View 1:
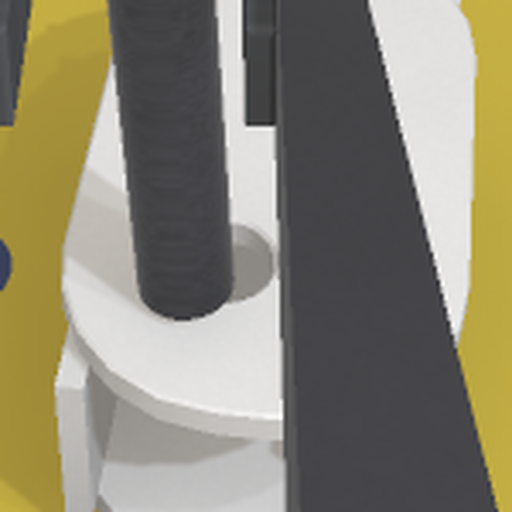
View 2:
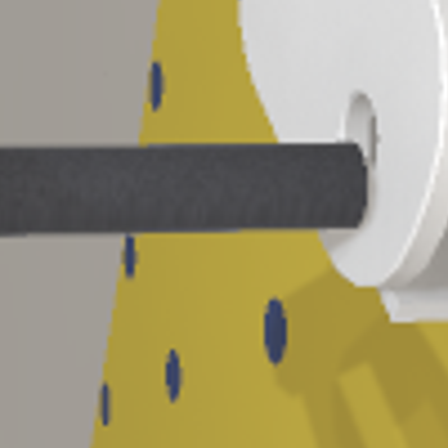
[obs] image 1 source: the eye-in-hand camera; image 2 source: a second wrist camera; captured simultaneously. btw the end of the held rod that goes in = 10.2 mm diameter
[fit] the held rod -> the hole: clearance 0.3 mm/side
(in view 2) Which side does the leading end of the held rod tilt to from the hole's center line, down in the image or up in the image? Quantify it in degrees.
1° up

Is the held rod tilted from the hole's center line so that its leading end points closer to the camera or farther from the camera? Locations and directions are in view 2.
Closer

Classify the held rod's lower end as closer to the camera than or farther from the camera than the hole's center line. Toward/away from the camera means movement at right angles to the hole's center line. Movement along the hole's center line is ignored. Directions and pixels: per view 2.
Closer

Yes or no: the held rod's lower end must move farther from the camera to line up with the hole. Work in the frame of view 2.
Yes

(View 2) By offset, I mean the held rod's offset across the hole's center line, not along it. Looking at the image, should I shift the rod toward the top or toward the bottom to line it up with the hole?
Shift it toward the top of the image.

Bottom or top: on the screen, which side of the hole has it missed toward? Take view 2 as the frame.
bottom
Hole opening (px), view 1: (223, 258)
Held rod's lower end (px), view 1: (186, 281)
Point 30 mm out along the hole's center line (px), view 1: (222, 54)
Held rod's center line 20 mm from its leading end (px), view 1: (174, 142)
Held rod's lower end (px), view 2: (353, 185)
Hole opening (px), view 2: (357, 139)
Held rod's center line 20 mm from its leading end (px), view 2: (189, 188)
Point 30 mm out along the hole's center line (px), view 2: (113, 137)
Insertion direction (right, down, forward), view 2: [0.99, 0.01, 0.11]
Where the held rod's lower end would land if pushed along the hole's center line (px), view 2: (362, 185)
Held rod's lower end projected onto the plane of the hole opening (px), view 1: (186, 289)
